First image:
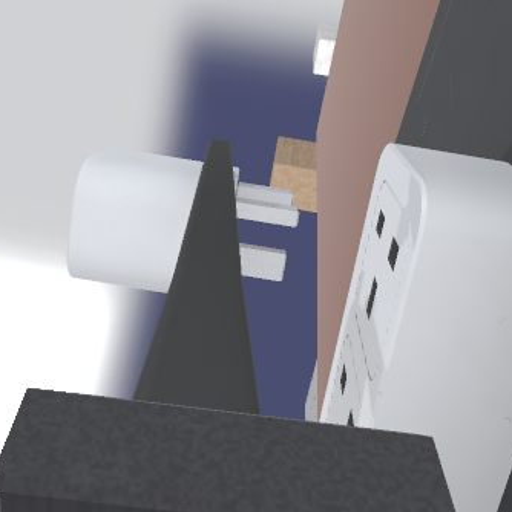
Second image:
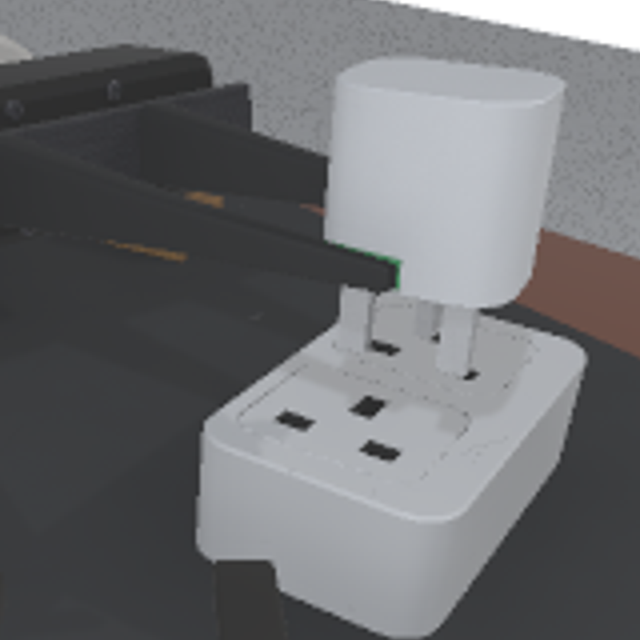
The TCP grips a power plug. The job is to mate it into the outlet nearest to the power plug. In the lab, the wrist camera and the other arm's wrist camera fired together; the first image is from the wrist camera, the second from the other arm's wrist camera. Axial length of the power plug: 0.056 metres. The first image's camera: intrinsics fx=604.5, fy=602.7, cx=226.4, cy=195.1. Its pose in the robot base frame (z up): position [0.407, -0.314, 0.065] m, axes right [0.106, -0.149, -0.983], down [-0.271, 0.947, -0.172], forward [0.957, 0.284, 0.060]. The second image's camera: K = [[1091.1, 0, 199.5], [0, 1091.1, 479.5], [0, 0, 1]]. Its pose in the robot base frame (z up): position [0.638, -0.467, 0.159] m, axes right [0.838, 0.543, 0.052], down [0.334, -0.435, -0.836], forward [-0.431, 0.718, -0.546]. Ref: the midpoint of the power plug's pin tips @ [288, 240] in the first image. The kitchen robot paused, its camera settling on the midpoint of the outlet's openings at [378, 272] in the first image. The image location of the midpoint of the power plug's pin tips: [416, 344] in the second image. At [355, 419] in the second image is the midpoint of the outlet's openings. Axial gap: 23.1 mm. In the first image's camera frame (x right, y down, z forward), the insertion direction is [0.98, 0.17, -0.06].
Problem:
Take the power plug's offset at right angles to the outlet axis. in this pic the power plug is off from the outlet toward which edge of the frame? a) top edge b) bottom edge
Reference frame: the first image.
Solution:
a
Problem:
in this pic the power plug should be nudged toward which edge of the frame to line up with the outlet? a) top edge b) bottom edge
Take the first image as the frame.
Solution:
b
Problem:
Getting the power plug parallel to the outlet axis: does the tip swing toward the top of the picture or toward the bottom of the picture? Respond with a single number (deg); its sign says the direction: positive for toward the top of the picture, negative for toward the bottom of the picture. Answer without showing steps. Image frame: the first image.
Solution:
-1
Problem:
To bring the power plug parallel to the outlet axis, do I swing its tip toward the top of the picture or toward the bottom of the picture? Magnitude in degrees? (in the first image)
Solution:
down, 1°
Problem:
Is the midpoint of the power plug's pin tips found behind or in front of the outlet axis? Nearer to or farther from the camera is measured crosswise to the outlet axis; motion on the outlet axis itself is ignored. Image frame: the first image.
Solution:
behind
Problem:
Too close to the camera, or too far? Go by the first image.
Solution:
Too far.
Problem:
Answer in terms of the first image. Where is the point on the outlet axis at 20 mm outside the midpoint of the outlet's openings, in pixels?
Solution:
[300, 258]
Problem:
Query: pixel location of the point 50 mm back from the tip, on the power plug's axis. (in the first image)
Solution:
[111, 211]
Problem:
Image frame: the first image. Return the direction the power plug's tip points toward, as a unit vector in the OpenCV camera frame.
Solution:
[0.99, 0.16, -0.02]
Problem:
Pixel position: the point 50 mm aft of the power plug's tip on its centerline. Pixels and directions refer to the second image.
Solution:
[446, 108]
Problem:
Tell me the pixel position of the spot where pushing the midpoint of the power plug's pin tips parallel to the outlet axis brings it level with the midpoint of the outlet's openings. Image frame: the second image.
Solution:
[400, 434]
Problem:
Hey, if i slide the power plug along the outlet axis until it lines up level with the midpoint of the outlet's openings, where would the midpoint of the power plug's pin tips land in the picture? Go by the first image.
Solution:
[372, 255]
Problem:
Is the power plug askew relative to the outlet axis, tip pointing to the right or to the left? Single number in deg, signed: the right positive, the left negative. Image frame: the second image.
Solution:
2
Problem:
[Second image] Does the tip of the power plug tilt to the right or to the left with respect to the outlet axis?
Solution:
right
